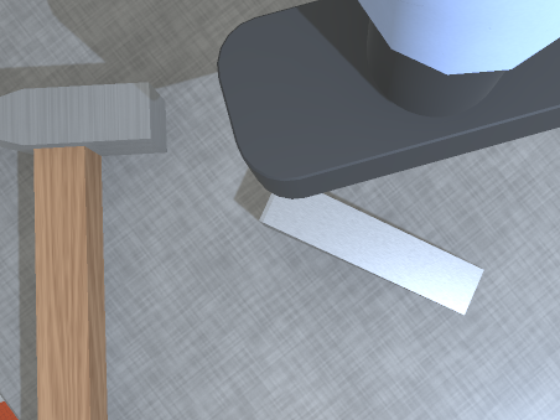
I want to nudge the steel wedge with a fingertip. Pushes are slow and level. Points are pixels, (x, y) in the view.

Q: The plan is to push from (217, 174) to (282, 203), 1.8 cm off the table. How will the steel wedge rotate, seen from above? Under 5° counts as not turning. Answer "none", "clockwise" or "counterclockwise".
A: none
